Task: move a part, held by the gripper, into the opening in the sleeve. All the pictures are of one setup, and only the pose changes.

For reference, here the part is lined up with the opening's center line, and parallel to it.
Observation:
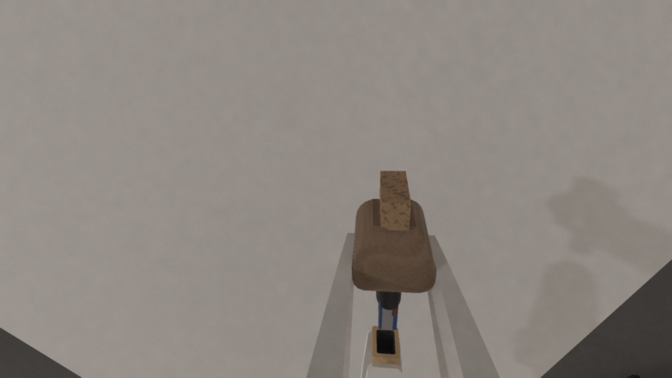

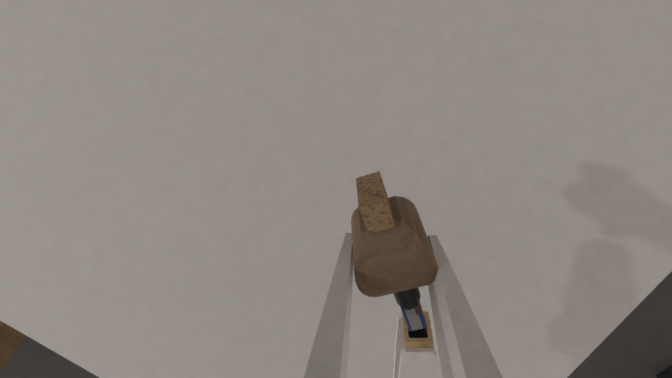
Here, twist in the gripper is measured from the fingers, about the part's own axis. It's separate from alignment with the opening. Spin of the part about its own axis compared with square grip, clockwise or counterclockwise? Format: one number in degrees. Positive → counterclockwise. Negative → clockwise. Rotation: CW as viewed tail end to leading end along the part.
5.3
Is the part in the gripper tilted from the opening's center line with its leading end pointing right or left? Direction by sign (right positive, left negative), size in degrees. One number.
12.3
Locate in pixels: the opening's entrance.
(416, 326)
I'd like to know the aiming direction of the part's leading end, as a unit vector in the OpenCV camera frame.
[0.34, 0.82, 0.45]
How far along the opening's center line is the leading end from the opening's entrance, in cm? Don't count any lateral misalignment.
1.06 cm

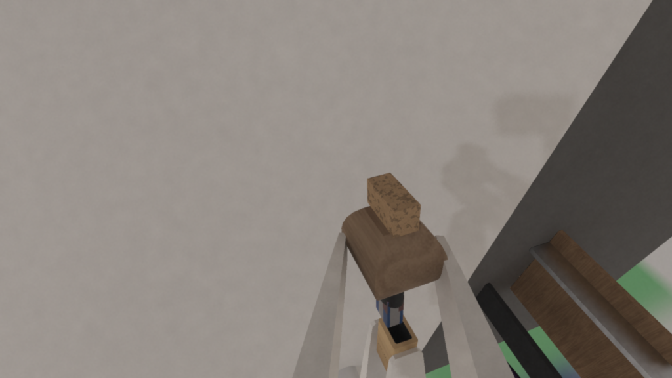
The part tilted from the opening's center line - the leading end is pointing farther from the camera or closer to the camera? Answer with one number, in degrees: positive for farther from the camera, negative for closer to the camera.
1.8
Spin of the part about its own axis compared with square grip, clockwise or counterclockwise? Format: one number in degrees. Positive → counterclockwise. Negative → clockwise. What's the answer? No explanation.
24.5
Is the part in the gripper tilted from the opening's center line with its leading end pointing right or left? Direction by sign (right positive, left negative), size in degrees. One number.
2.4
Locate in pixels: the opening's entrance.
(397, 329)
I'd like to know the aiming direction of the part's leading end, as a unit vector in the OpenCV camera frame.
[0.09, 0.82, 0.57]
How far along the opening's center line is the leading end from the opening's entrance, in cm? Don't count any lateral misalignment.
0.79 cm

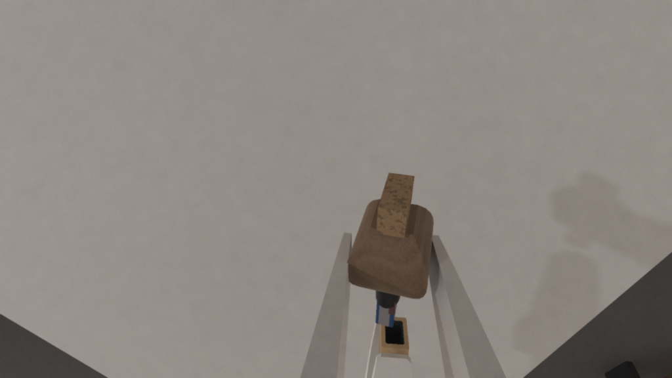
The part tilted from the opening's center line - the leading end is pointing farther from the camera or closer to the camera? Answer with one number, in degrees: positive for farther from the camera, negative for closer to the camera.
2.1
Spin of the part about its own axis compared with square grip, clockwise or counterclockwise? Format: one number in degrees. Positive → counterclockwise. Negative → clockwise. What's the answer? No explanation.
-11.5
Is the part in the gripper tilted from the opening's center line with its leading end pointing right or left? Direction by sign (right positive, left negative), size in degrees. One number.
-0.7
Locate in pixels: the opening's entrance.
(394, 331)
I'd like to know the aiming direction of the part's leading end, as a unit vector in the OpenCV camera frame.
[0.04, 0.81, 0.58]
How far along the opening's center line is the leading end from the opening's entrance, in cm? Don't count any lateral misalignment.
1.11 cm

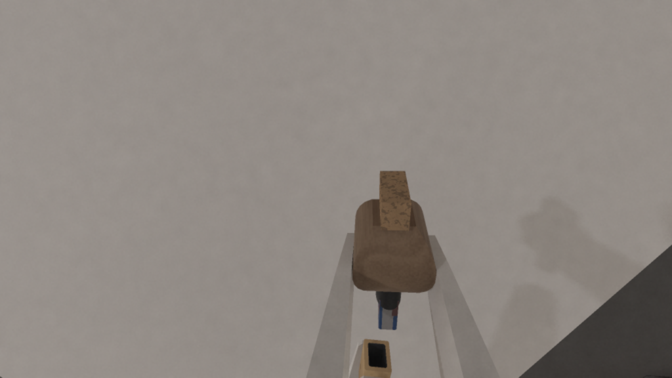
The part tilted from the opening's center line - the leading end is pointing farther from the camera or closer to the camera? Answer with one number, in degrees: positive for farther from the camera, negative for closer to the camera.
3.9
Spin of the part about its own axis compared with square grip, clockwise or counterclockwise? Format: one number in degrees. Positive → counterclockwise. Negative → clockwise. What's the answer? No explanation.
0.7
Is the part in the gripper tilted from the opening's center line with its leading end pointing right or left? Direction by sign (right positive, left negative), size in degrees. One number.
5.5
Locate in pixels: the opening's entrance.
(377, 354)
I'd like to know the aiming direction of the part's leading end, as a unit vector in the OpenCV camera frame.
[0.05, 0.85, 0.52]
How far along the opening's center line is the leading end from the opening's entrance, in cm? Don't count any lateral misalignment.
2.17 cm
